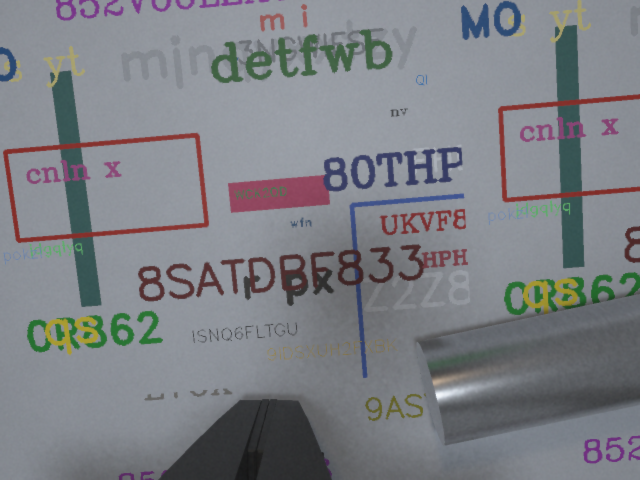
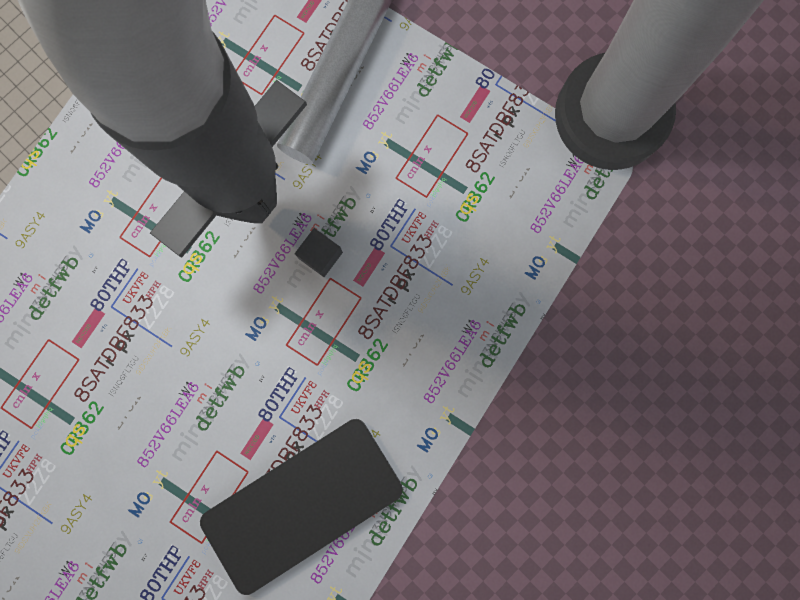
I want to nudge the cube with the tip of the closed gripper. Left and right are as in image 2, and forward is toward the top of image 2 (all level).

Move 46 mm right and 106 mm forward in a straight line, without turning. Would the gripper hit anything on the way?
Yes
